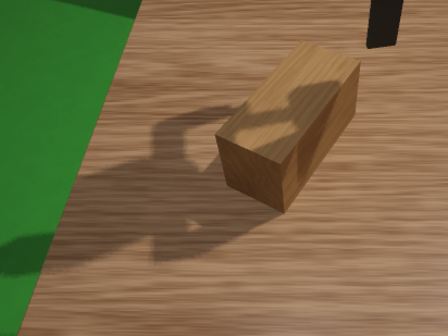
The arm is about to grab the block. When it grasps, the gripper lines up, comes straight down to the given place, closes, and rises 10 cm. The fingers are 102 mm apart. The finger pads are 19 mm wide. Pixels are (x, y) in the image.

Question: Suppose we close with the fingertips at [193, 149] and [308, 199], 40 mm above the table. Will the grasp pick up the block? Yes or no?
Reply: Yes
